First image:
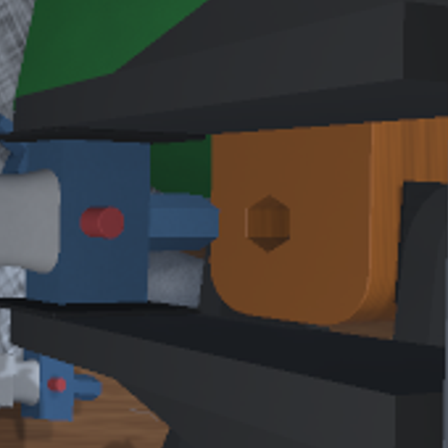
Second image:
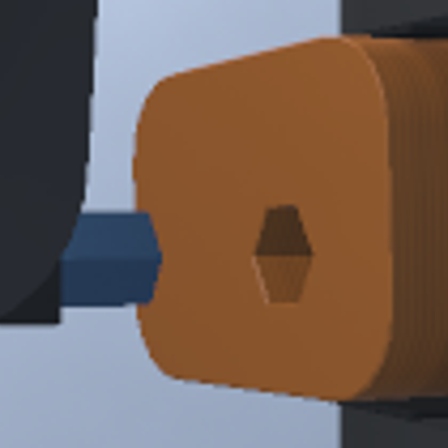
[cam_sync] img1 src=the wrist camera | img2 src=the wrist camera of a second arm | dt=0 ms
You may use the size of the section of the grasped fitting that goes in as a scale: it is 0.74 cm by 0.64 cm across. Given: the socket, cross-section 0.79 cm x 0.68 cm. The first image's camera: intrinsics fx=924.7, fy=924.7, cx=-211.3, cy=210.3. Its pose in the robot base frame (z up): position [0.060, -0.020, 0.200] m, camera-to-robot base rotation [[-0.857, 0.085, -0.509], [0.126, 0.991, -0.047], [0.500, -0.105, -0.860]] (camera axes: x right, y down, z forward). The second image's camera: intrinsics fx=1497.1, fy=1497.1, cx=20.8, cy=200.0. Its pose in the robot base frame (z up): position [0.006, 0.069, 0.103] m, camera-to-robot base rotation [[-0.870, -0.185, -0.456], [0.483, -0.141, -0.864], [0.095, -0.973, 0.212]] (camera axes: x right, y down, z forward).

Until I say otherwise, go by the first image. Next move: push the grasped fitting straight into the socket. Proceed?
Yes. It's lined up and straight, so slide it straight in.
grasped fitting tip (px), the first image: [201, 222]
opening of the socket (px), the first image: [266, 223]
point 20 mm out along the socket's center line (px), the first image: [148, 222]
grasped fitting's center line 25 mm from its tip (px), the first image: [40, 220]
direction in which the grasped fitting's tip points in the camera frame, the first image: [0.94, 0.01, 0.35]
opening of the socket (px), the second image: [280, 255]
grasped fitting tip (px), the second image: [138, 258]
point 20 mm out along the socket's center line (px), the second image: [23, 259]
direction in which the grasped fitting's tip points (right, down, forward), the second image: [0.92, 0.00, 0.38]
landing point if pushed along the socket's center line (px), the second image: [280, 255]
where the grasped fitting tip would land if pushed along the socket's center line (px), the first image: [266, 223]
